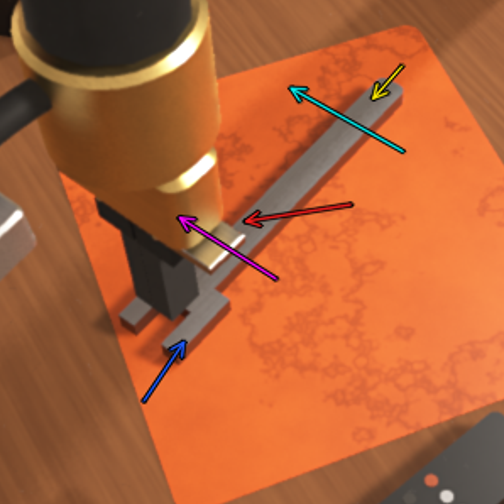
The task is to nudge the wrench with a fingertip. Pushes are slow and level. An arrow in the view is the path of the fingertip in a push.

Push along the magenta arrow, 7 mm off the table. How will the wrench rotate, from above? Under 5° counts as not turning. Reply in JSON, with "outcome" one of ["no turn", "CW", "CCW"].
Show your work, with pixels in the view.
The push goes from (276, 278) to (180, 217).
In the view, it goes mostly left.
The center of mass is at (269, 216).
The push's line passes below the center of mass.
Pushing left, below the center of mass, turns it clockwise.
Answer: {"outcome": "CW"}
